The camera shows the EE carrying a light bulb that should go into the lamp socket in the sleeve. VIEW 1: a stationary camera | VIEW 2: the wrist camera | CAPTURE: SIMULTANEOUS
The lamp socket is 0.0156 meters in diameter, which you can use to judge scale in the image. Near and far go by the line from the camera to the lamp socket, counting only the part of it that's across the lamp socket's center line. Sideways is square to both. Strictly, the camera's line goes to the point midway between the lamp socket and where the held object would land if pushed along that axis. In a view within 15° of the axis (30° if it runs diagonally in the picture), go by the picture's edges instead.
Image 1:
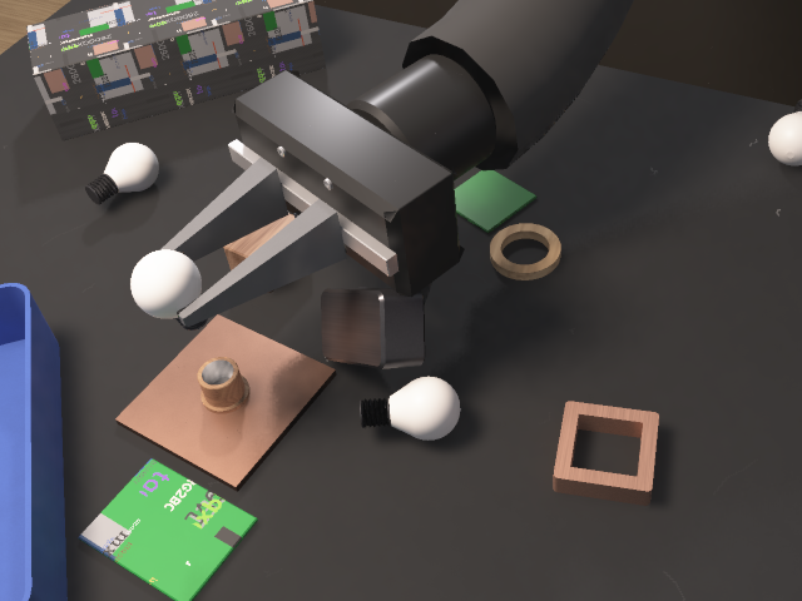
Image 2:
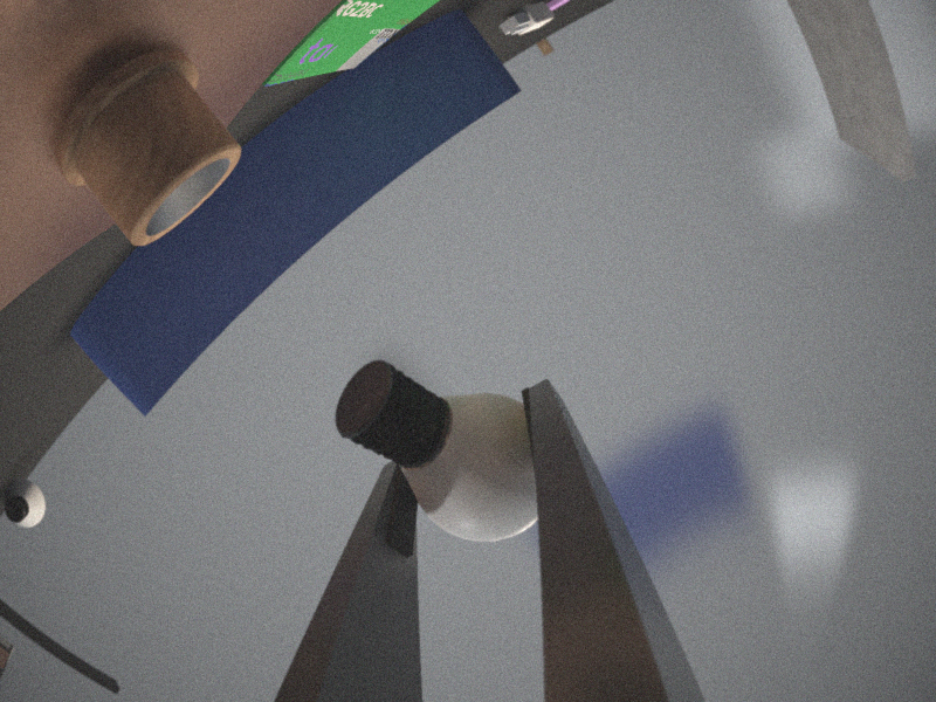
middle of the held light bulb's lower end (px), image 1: (195, 317)
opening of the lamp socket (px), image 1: (217, 372)
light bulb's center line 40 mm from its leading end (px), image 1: (158, 274)
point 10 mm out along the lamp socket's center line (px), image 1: (212, 359)
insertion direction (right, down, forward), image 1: [0.10, 0.67, 0.74]
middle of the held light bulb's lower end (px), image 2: (359, 396)
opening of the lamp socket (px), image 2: (187, 197)
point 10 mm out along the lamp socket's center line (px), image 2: (230, 249)
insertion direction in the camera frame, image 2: [-0.57, -0.70, -0.42]
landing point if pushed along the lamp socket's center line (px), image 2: (185, 201)
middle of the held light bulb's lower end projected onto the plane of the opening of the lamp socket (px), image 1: (215, 371)
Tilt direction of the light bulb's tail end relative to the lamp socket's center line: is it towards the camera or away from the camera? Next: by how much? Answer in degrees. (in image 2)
away, 8 degrees
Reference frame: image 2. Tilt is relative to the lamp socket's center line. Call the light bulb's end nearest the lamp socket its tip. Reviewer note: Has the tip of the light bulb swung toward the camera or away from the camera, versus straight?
The tip has swung 8° toward the camera.
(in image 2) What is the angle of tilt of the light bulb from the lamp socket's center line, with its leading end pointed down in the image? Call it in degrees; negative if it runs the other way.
13
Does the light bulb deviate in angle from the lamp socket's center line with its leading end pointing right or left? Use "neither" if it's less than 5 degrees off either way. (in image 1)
right
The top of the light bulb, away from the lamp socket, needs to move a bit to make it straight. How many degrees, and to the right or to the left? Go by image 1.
11° to the right
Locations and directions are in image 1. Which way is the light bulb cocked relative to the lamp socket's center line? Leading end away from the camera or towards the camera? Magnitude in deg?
away, 10 degrees
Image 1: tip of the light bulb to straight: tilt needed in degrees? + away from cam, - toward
-10°
